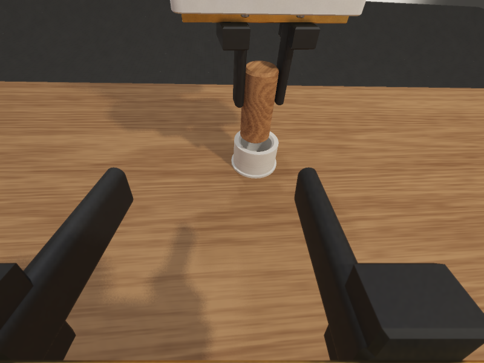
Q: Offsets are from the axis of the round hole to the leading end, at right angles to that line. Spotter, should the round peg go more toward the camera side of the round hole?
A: No

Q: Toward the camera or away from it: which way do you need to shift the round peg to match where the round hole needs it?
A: Away

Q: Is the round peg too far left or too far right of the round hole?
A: left

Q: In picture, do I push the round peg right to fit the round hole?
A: Yes
